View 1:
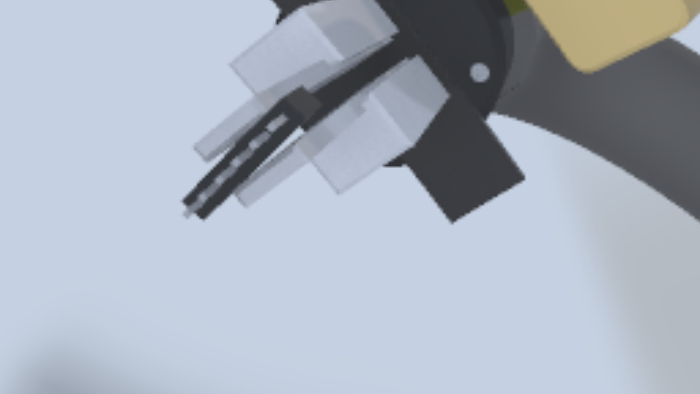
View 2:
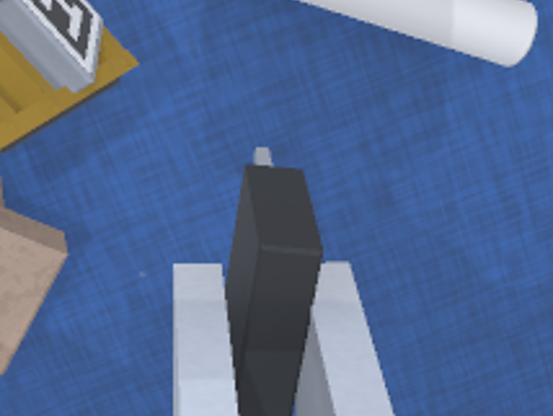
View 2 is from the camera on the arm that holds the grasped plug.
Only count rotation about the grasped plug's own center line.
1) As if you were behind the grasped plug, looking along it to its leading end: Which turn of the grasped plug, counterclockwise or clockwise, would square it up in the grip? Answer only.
Counterclockwise

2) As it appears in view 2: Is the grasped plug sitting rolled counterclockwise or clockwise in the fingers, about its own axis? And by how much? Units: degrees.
7 deg clockwise
